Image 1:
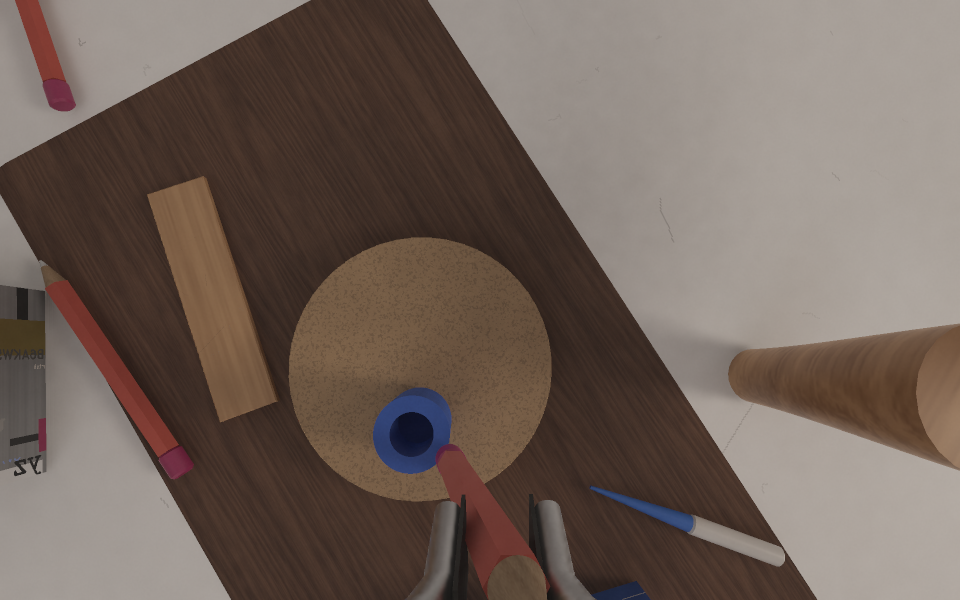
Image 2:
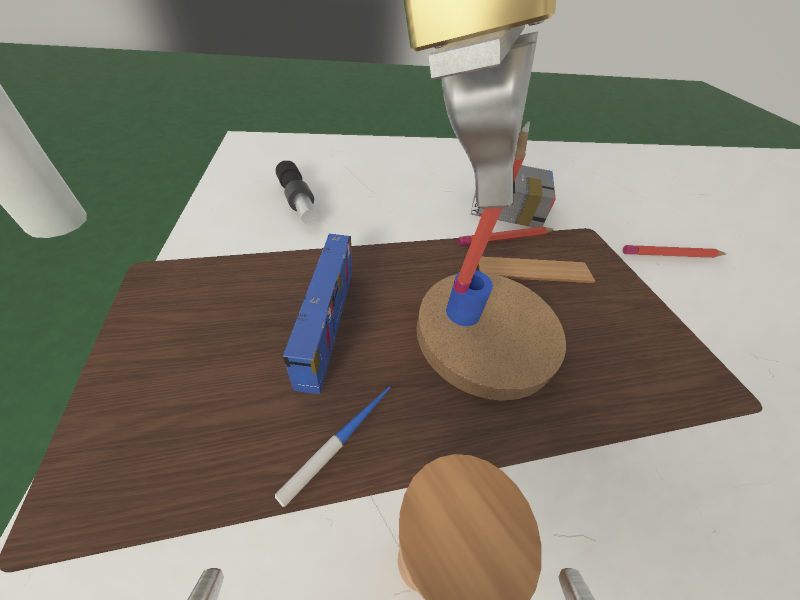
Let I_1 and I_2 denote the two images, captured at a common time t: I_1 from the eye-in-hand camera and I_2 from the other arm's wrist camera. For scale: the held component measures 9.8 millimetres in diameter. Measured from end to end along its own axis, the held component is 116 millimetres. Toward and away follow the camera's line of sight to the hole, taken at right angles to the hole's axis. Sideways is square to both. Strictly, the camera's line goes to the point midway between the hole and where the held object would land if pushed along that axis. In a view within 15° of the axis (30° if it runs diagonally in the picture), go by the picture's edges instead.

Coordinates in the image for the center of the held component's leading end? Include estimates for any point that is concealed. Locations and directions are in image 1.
(449, 457)
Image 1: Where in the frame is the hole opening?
(411, 434)
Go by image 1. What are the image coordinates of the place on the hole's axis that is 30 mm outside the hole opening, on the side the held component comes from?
(401, 453)
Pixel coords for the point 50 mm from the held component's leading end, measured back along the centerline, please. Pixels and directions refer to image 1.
(468, 494)
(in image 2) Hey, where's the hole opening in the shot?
(473, 282)
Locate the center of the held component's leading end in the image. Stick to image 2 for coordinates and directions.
(460, 288)
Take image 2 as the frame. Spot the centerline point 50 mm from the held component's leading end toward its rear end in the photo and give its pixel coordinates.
(481, 237)
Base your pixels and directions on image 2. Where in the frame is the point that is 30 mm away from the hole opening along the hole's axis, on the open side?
(485, 250)
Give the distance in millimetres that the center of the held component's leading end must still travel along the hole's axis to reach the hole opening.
3.0 mm
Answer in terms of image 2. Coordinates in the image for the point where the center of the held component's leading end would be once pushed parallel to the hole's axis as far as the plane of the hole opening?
(459, 291)
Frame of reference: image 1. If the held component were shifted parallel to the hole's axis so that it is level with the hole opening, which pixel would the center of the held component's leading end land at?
(449, 456)
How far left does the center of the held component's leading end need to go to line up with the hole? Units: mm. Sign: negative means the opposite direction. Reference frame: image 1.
13.5
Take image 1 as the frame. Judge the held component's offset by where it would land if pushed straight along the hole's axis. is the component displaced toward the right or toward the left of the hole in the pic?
toward the right
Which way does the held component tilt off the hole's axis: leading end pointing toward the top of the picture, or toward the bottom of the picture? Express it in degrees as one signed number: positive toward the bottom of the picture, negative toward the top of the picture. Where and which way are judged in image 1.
3
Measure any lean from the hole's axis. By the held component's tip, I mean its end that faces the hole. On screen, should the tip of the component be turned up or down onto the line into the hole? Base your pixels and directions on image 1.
up
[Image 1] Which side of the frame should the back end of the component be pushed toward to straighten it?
Left
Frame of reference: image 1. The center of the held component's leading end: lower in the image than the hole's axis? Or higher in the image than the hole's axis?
Lower
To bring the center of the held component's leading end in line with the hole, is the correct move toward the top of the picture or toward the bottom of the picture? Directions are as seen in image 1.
Up
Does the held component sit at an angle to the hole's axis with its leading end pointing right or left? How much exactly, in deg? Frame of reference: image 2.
Left, 3°
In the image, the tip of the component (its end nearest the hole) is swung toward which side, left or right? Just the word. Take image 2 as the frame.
left
